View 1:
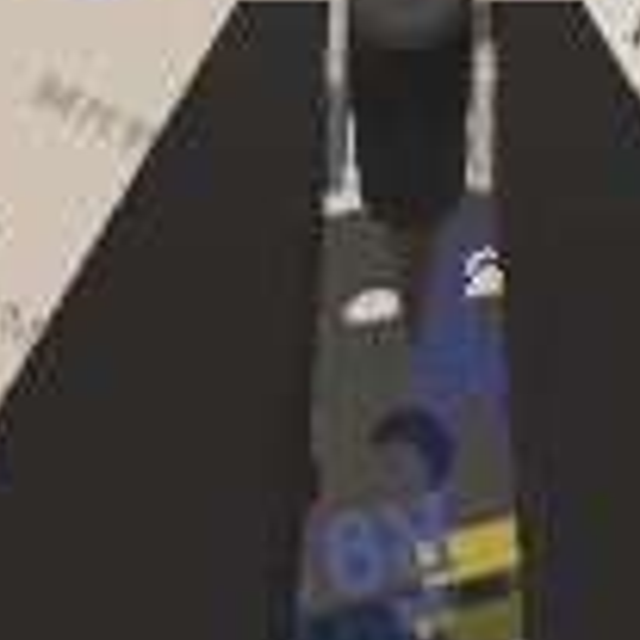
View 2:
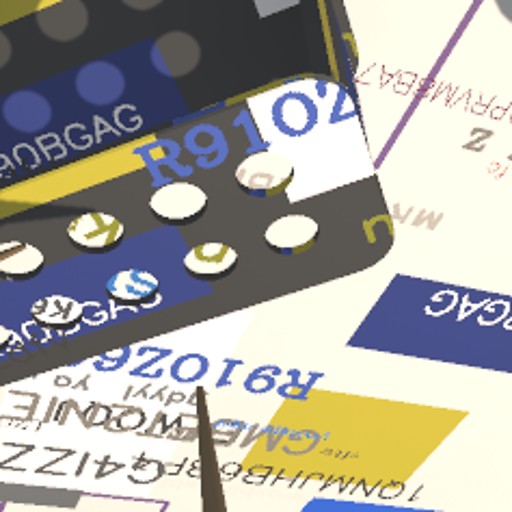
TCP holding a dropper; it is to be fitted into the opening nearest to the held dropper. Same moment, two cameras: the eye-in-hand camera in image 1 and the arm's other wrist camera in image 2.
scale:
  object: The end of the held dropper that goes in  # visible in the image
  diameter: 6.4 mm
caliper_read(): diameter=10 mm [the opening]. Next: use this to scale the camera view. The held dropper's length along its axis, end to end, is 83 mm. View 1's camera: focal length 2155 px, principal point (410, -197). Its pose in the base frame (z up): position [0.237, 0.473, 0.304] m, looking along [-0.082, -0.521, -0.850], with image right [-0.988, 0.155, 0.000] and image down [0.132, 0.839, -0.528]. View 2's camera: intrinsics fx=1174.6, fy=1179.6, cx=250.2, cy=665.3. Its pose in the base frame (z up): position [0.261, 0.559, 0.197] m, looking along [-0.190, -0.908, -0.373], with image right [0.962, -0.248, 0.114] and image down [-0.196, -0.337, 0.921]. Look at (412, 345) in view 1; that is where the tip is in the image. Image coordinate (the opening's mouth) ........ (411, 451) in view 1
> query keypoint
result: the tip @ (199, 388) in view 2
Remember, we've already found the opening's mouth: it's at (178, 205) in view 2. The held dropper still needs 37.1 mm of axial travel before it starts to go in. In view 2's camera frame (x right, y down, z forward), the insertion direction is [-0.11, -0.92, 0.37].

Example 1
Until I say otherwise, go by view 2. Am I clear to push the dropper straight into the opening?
Yes. It's lined up and straight, so push it straight in.
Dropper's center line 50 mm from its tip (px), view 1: (411, 161)
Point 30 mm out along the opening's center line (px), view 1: (411, 375)
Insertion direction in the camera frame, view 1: [0.00, 0.53, 0.85]
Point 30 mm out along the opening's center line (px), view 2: (195, 348)
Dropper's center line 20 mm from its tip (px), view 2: (212, 495)
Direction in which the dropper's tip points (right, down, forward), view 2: [-0.12, -0.92, 0.37]
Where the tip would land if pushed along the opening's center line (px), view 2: (178, 209)
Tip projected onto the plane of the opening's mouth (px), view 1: (412, 442)
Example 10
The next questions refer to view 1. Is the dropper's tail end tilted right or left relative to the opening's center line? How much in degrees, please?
0°
